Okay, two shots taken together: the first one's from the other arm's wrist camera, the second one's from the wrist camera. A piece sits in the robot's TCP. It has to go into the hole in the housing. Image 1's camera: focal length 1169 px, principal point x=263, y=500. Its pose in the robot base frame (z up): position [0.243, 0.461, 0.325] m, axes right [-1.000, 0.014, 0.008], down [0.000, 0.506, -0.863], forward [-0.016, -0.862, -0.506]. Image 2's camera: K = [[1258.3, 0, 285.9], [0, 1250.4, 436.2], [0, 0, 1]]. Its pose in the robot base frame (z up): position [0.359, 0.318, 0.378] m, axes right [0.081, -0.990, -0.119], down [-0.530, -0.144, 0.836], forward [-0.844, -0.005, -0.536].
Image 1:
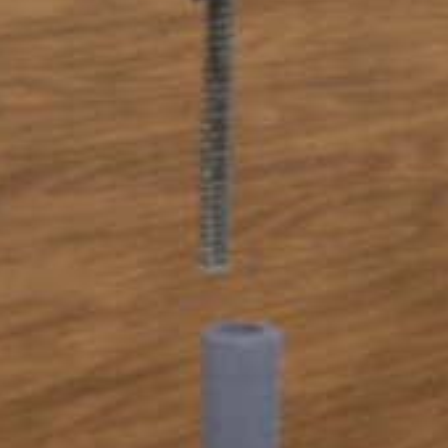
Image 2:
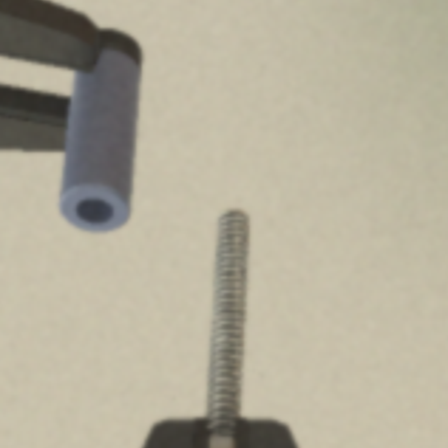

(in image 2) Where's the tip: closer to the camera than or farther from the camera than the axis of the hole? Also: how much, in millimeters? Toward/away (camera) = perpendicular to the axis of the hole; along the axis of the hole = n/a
4 mm closer

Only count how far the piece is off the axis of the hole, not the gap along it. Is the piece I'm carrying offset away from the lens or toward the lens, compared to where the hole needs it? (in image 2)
It's offset toward the lens.

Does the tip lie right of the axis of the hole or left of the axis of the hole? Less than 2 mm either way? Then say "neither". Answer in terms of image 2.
Right

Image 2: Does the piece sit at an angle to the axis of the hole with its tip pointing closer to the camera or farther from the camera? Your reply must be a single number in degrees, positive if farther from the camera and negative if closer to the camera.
-1.5

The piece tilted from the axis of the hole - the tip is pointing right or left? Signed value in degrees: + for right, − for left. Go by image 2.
1.4
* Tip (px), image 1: x=213, y=268
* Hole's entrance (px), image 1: x=240, y=328
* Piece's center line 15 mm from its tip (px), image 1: x=216, y=138
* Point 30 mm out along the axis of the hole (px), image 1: x=243, y=27
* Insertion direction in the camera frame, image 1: [-0.02, 0.92, 0.39]
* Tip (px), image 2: x=233, y=217
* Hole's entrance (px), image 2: x=94, y=211
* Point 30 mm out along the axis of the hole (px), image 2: x=74, y=420
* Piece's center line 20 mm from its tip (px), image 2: x=226, y=358
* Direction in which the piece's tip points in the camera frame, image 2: [0.02, -0.86, 0.50]
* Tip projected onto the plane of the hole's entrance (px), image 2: x=234, y=199
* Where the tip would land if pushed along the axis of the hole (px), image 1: x=213, y=293

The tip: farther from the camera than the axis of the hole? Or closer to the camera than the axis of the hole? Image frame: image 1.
Farther
